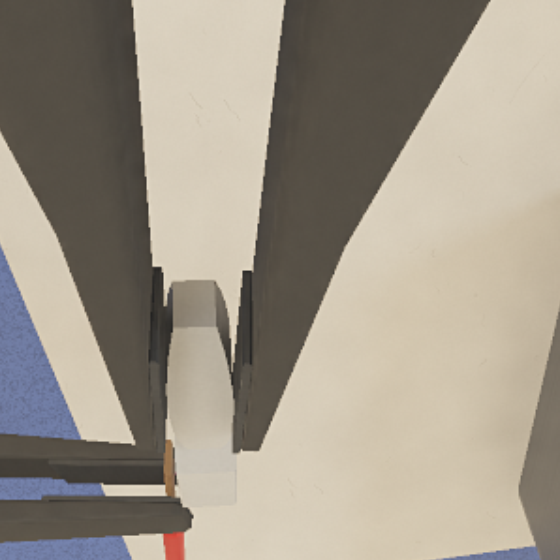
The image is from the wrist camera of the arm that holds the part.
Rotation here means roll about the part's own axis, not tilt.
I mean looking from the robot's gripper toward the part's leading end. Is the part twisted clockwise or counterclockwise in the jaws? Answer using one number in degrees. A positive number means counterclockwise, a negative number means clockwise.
3
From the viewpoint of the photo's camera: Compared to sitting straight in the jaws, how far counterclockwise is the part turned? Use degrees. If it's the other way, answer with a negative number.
3
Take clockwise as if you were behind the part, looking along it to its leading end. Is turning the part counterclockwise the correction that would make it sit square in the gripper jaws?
no
